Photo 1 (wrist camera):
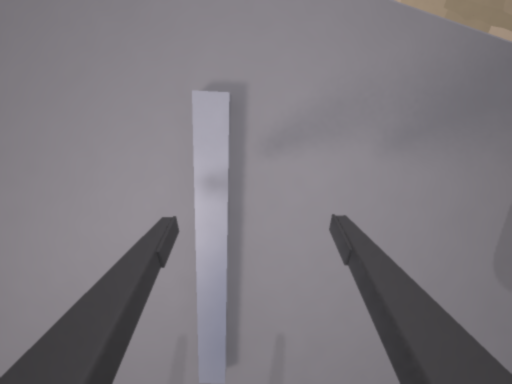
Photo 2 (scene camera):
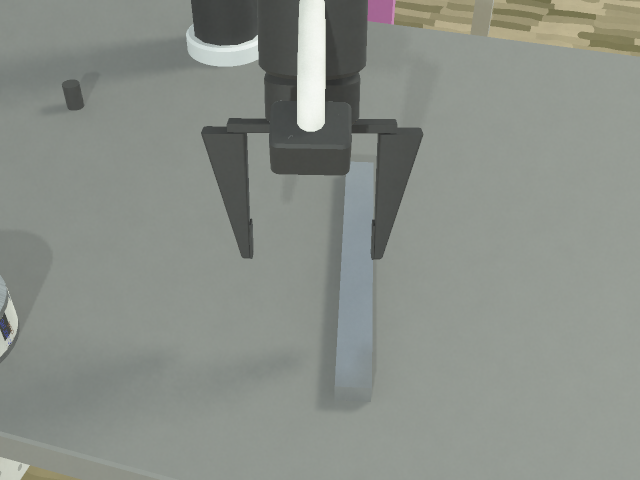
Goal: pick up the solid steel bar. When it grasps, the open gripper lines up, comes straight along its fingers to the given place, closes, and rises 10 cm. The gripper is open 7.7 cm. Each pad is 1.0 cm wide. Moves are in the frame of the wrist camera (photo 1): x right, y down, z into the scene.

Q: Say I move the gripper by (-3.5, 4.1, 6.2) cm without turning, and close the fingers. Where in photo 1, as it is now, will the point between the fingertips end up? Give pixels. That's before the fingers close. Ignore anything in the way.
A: (209, 266)

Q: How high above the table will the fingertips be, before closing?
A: 1.4 cm

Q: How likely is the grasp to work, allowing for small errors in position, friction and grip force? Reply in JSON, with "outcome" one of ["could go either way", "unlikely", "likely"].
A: {"outcome": "could go either way"}
